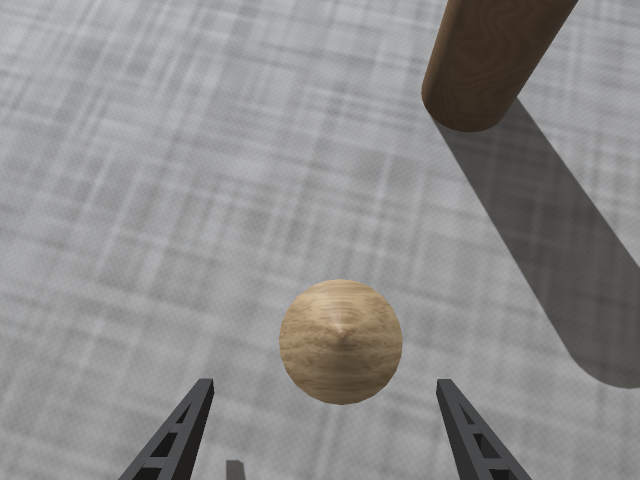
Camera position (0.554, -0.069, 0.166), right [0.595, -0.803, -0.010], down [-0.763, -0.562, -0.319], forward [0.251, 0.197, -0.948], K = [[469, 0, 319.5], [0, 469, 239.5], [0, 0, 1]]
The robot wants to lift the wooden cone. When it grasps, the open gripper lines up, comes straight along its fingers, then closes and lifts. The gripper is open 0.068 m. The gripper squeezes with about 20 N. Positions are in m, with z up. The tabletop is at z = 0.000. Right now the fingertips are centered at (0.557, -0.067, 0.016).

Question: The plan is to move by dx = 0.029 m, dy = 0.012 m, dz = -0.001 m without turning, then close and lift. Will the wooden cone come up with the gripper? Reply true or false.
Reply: false

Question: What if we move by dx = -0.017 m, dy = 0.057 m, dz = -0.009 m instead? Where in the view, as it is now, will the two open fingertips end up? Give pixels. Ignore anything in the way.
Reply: (60, 324) and (260, 324)
